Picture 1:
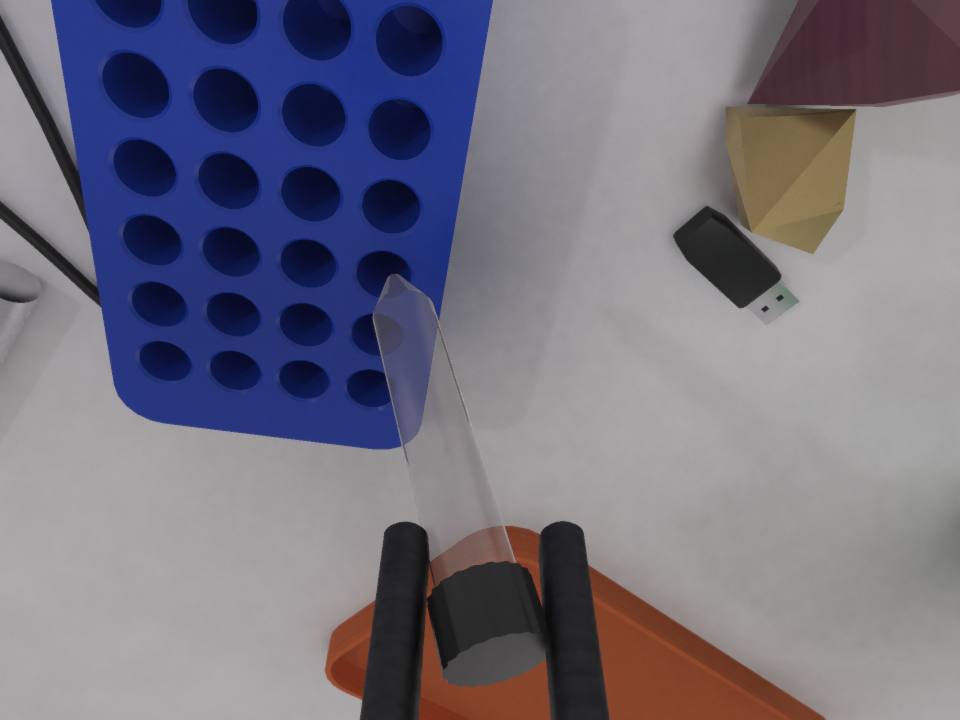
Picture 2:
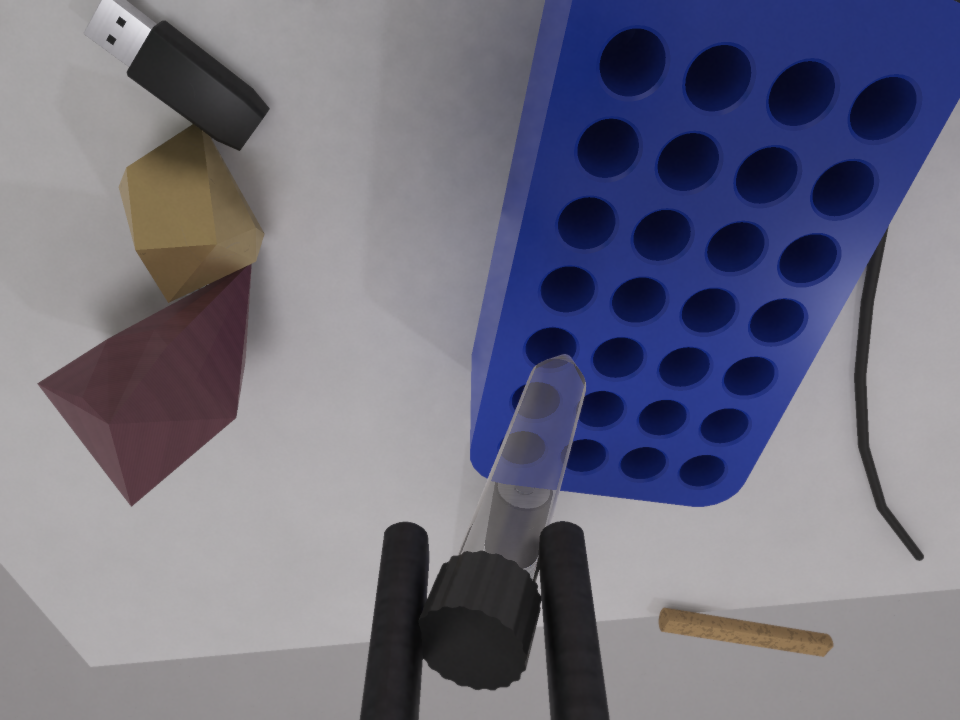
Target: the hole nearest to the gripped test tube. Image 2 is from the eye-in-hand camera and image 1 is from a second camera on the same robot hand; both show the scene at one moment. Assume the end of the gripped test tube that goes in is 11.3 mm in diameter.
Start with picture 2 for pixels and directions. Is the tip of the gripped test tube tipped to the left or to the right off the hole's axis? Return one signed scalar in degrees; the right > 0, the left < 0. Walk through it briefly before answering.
Tip at [565, 360]
50 mm back along its center line: [513, 516]
If it were straight, that would be at [594, 558]
The difference has a component of 71.9 px to the left
At about 6.65 px/mm, that's 71.9 / 6.65 = 10.8 mm
Its rear end leans asin(10.8 / 50) = 12° that way, so its tip points to the right
So: 12

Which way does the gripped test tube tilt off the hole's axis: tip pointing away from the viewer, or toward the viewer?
away

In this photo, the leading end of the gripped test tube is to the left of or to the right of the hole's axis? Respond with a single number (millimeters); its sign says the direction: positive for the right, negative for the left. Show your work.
Tip at [565, 360], hole at [568, 291]
Gap along the axis ≈ 28.1 mm
Pushed straight in, it lands at [554, 288]
Its miss has a component of 12.8 px to the left
Scale that way ≈ 4.26 px/mm
Offset = 12.8 / 4.26 = 3.0 mm
So: -3.0

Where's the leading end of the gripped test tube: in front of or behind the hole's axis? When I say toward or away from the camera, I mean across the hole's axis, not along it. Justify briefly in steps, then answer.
Picture 2: tip at [565, 360], hole at [568, 291]
Picture 1: tip at [394, 279], hole at [390, 209]
Let g be the gap along the axis, d the offset away from picture 2's camera, and s the offset to the right in picture 2
s ≈ -3.0 mm
In picture 2 it looks 13.8 mm out along the axis: 0.54 g + 0.84 d + 0.01 s = 13.8
In picture 1 it looks 12.7 mm out along the axis: 0.45 g - 0.8 d + 0.4 s = 12.7
Solving: g = 28.1 mm, d = -1.6 mm
So: in front

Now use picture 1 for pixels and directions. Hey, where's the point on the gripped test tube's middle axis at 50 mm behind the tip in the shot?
[453, 494]

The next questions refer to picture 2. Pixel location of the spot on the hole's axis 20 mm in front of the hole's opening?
[576, 340]

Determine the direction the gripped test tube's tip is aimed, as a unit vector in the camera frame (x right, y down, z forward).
[0.25, -0.47, 0.85]

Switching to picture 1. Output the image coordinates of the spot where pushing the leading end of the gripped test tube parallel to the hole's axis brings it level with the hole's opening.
[406, 213]
